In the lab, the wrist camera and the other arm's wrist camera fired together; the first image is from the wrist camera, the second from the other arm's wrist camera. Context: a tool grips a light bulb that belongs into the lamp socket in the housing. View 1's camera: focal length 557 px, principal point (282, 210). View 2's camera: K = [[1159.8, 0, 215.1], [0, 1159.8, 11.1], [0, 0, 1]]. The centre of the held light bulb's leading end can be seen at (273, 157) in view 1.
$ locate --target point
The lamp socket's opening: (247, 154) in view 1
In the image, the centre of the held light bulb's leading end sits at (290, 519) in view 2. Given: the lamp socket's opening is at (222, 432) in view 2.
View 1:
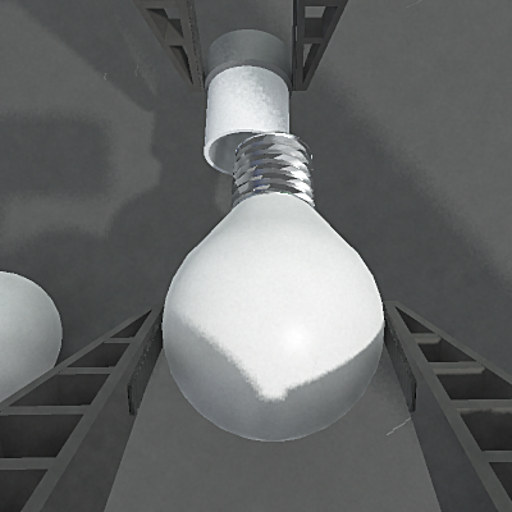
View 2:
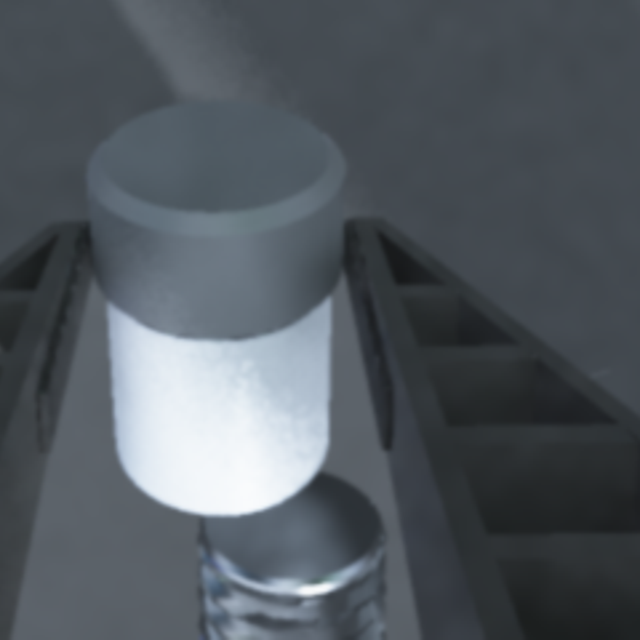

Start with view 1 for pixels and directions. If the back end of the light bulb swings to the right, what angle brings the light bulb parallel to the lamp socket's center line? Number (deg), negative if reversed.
0

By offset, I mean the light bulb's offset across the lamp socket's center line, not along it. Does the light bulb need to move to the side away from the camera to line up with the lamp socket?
Yes

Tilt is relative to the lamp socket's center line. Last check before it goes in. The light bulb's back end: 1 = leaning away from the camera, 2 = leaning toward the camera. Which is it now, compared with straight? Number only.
2

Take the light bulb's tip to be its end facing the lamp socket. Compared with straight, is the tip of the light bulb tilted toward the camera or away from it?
The tip is tilted 9° away from the camera.
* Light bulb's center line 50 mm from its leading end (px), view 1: (273, 291)
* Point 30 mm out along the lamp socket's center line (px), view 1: (245, 232)
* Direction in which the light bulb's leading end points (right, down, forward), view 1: [-0.01, -0.79, 0.61]
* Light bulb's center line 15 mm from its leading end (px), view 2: (291, 614)
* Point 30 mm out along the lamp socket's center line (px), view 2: (226, 589)
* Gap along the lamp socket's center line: 7.1 mm
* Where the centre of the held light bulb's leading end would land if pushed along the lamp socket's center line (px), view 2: (291, 479)
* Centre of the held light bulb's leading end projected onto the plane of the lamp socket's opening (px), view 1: (273, 139)
